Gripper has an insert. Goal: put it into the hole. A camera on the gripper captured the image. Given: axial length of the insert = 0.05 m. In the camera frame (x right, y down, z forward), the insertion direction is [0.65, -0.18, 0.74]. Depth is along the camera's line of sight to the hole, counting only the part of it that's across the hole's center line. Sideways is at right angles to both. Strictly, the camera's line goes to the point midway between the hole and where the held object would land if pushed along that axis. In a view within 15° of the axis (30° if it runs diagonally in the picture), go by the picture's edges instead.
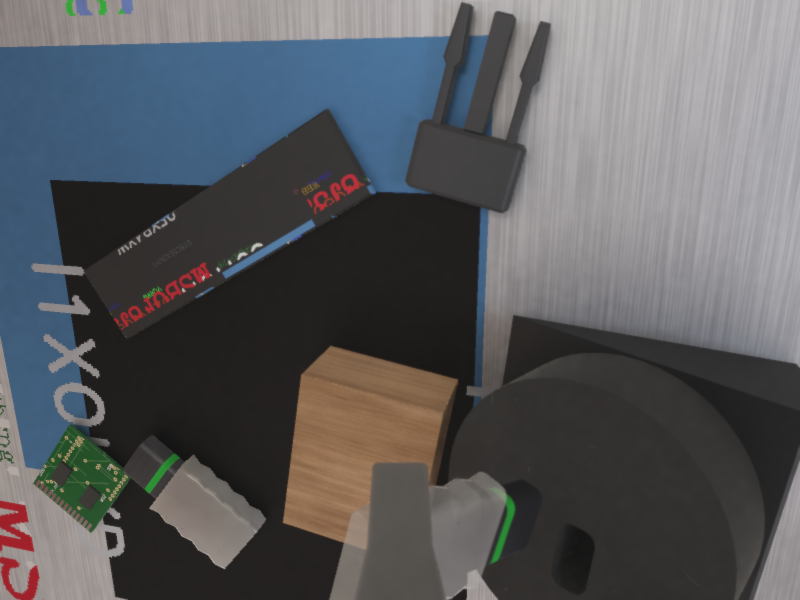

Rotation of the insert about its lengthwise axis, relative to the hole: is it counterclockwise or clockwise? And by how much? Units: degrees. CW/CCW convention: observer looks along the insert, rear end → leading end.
clockwise, 4°

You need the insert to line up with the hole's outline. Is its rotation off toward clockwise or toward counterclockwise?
It's off toward clockwise.

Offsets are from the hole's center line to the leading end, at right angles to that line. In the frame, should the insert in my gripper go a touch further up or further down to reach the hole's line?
down

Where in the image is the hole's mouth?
(572, 559)

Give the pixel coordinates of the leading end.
(522, 514)

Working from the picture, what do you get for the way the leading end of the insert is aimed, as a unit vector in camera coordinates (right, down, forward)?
[0.75, -0.01, 0.66]

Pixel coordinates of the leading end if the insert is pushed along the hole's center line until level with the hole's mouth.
(543, 496)
